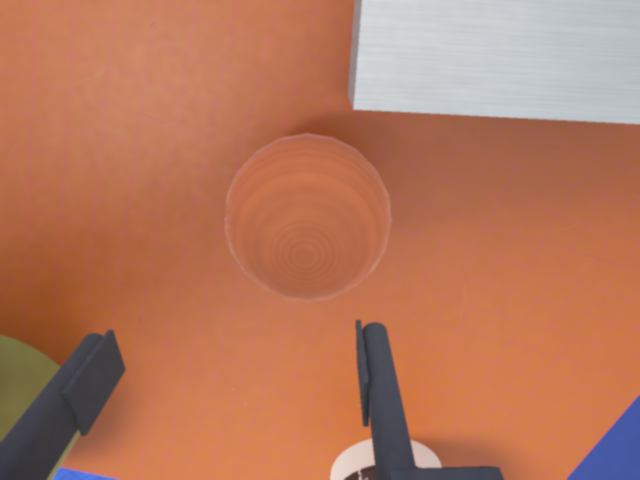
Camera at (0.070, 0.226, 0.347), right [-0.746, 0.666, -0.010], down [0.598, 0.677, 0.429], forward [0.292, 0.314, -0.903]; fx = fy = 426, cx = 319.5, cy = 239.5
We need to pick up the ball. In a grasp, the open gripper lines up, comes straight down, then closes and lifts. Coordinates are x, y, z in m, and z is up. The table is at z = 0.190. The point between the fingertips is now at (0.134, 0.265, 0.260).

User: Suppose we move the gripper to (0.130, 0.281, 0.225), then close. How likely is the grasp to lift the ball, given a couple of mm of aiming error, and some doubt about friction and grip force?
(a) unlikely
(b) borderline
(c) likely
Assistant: a
